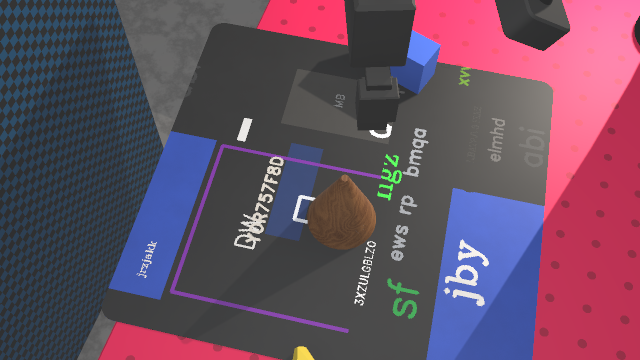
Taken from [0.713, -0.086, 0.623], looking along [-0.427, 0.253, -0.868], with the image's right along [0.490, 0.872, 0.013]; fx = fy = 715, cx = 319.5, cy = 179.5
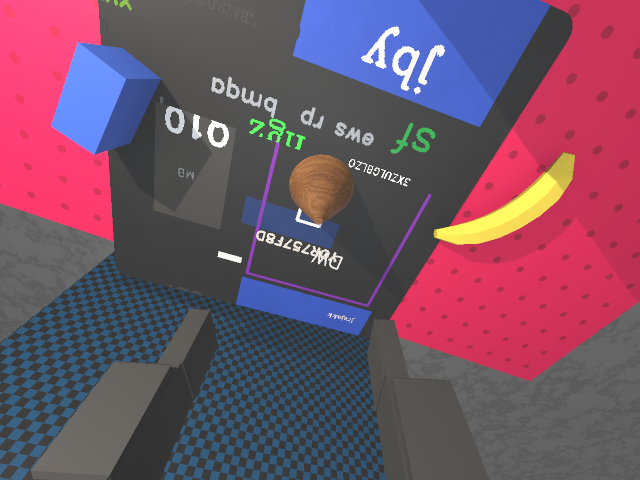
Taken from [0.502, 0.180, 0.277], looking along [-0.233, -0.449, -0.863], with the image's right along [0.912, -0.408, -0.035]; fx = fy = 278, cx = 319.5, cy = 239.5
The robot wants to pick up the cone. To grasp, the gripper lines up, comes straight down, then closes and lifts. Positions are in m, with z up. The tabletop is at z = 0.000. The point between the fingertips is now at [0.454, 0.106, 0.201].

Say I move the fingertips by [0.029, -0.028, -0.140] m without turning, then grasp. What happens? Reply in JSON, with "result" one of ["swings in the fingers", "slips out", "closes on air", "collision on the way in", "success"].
{"result": "collision on the way in"}

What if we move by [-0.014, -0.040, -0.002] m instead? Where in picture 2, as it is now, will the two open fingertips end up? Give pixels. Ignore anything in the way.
[241, 388] and [370, 395]

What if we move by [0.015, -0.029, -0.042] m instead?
[294, 296] and [404, 302]

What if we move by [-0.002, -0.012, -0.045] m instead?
[253, 279] and [364, 285]

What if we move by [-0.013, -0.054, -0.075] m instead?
[279, 300] and [364, 305]
